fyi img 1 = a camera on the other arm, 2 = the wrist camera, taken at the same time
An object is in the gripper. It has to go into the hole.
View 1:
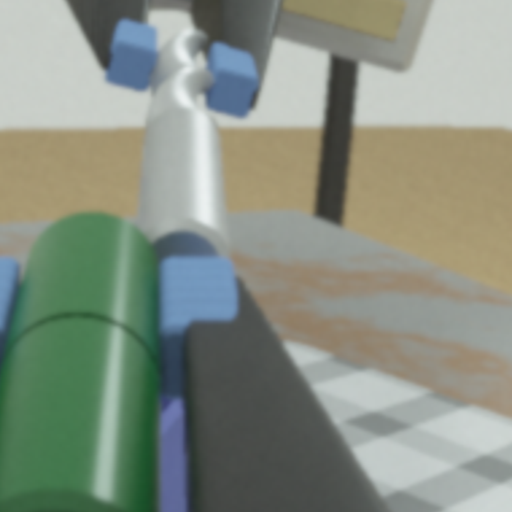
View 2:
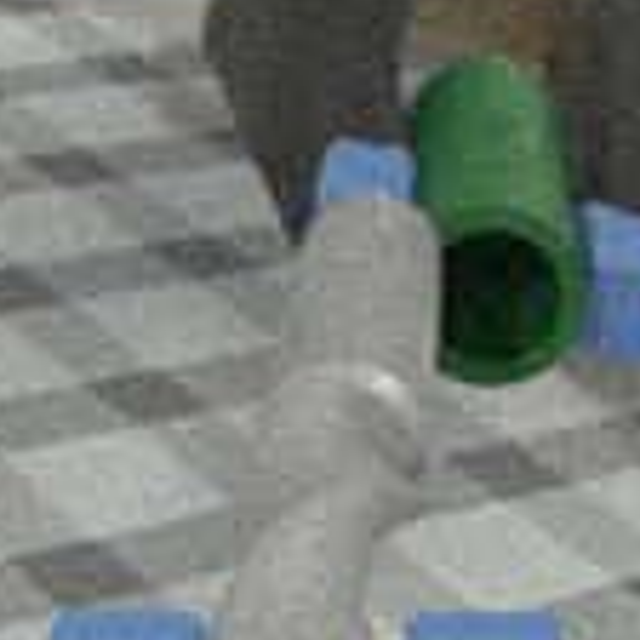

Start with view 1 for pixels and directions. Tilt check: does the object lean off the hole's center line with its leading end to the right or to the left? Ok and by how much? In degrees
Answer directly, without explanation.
Left, 1°

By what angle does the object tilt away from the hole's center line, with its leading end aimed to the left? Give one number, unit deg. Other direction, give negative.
1

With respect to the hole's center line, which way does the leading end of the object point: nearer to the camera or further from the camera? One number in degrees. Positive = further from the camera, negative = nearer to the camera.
1

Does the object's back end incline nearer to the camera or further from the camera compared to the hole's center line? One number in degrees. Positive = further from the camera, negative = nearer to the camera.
-1

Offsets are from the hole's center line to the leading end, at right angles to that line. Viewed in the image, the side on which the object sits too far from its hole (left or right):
Right

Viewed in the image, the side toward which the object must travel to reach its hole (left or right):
Left

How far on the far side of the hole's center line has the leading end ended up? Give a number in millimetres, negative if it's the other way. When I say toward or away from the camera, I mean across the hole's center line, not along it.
-1.1
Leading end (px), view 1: (181, 266)
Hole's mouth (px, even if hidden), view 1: (92, 274)
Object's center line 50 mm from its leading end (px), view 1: (181, 129)
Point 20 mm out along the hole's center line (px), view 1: (100, 210)
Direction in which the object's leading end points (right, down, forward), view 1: [-0.02, 0.35, -0.94]
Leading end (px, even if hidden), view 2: (372, 255)
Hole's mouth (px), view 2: (491, 297)
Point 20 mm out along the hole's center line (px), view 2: (495, 382)
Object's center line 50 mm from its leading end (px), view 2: (336, 482)
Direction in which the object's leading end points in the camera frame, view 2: [-0.01, -0.35, 0.94]
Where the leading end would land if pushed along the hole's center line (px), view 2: (372, 255)
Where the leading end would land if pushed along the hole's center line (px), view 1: (181, 267)

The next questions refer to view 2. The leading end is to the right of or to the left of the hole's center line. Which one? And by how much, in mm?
Left, 8.9 mm

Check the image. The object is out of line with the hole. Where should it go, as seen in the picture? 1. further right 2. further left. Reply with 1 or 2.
1
